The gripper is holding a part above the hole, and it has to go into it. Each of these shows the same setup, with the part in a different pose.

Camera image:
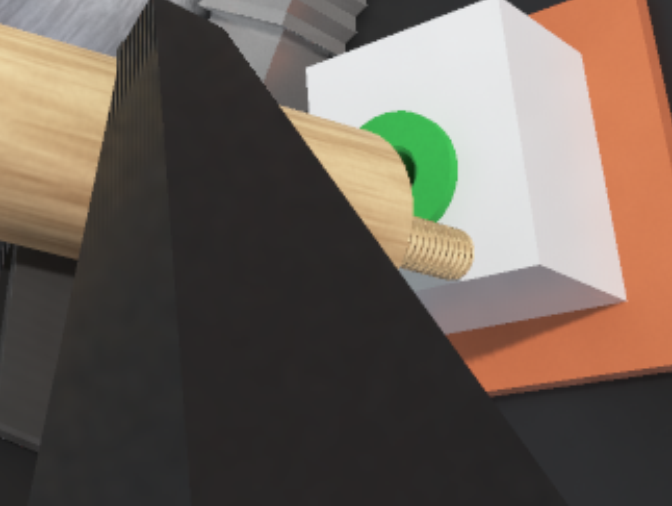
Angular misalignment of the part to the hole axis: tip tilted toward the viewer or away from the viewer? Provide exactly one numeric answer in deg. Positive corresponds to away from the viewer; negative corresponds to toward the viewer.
-9.2
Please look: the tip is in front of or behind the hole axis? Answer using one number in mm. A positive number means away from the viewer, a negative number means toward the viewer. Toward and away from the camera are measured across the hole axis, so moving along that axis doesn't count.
-18.7
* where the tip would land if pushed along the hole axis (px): (466, 259)

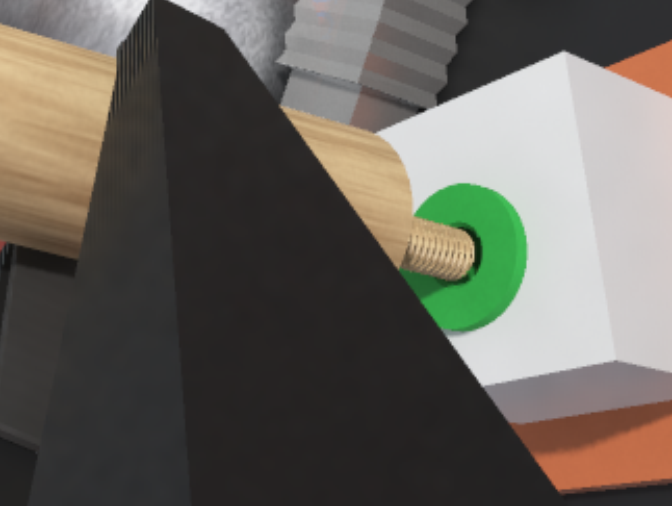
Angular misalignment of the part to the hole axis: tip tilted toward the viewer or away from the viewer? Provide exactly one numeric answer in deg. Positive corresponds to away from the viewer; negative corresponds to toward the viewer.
0.0
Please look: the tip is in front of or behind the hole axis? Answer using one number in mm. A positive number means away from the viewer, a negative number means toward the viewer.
0.0
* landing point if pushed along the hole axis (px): (455, 255)

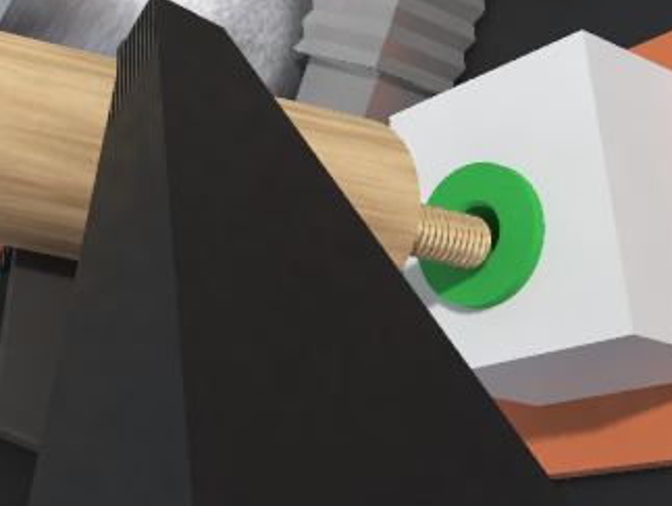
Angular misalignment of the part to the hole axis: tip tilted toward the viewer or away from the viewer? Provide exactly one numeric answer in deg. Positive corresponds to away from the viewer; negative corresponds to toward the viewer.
-1.4
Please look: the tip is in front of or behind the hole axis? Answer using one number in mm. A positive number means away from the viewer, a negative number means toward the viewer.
-2.1
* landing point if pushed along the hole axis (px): (480, 245)

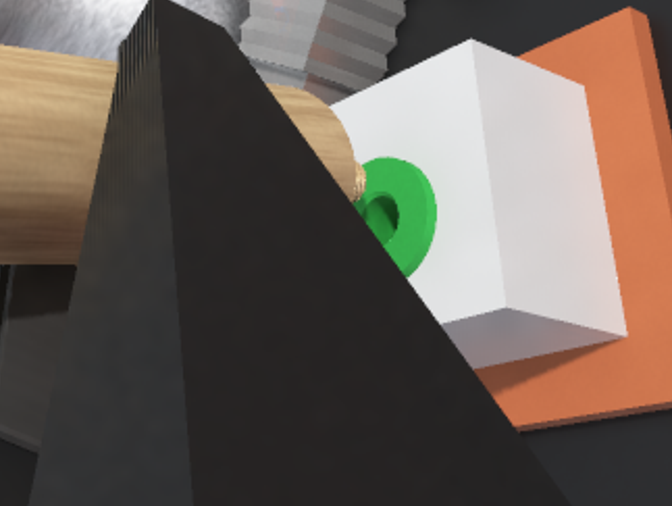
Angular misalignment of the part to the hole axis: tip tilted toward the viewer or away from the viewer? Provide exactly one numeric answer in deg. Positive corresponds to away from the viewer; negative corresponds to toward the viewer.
21.5
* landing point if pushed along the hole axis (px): (381, 191)

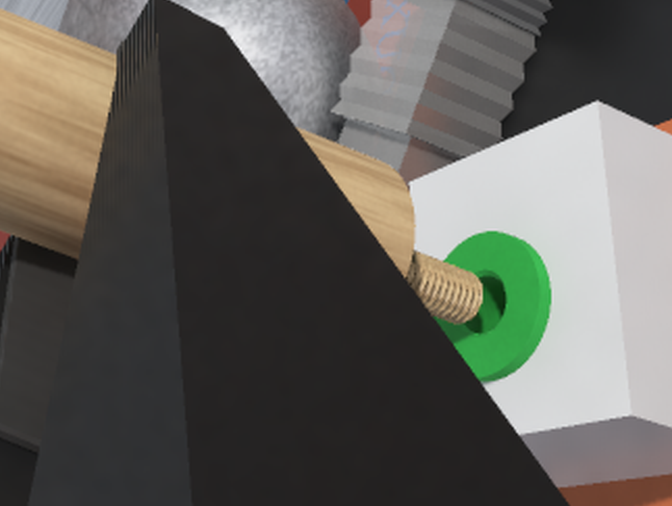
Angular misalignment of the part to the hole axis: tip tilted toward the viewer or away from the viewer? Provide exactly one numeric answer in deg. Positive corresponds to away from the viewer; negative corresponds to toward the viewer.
2.5
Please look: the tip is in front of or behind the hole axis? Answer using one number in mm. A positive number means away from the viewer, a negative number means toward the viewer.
-0.1
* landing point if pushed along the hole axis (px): (480, 304)
